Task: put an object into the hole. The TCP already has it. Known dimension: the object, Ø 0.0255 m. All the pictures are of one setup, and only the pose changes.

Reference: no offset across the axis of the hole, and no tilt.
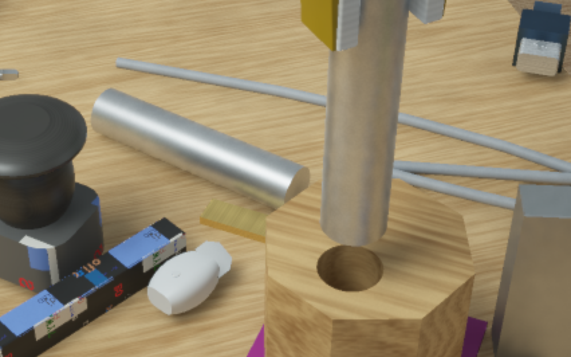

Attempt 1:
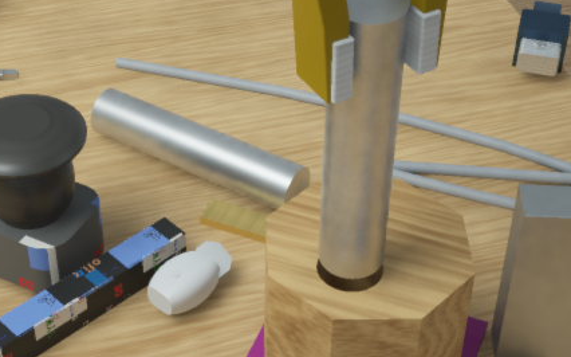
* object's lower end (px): [351, 254]
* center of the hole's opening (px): [350, 267]
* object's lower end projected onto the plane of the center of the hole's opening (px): [350, 267]
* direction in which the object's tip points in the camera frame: [0.01, 0.72, 0.70]

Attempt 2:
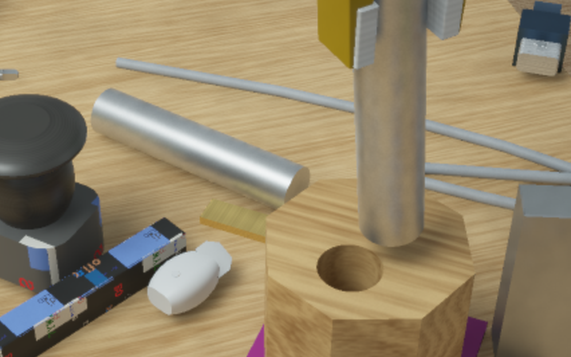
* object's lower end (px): [391, 222]
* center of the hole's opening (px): [350, 267]
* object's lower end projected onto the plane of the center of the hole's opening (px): [388, 249]
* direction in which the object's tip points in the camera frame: [0.09, 0.72, 0.69]

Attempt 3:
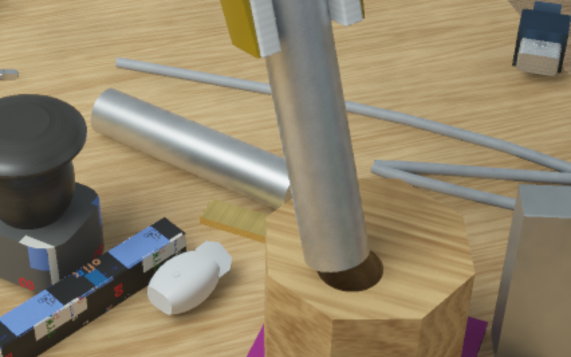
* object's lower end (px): [336, 253]
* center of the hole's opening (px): [350, 267]
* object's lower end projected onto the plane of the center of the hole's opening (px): [335, 272]
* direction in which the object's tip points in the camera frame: [0.19, 0.87, 0.45]

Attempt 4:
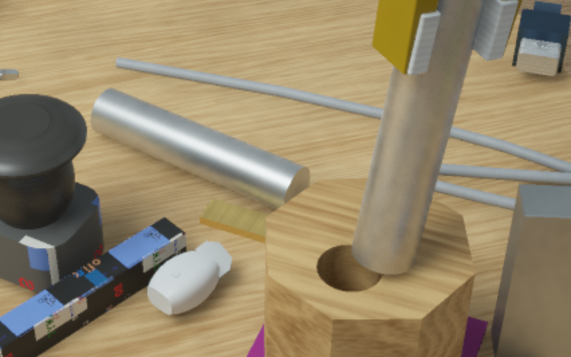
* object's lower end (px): [383, 253]
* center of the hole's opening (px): [350, 267]
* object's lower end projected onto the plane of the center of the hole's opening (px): [382, 259]
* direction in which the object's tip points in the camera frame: [-0.13, 0.80, 0.58]

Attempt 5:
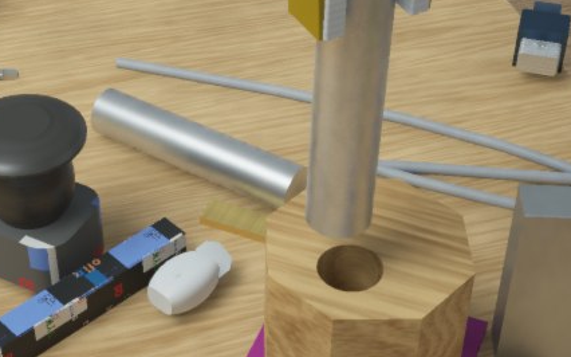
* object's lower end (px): [338, 215]
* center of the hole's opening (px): [350, 267]
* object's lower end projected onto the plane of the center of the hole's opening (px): [335, 262]
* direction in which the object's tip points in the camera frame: [-0.01, 0.76, 0.65]
